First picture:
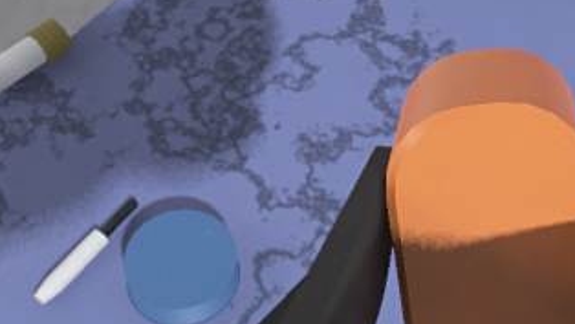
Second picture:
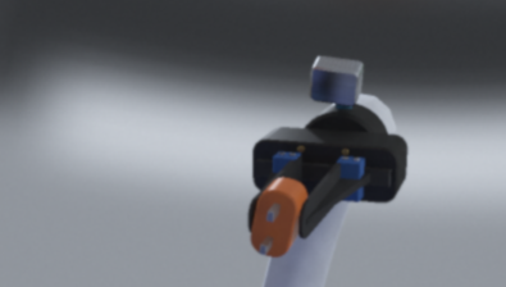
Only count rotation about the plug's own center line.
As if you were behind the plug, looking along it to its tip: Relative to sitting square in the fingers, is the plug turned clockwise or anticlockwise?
Anticlockwise
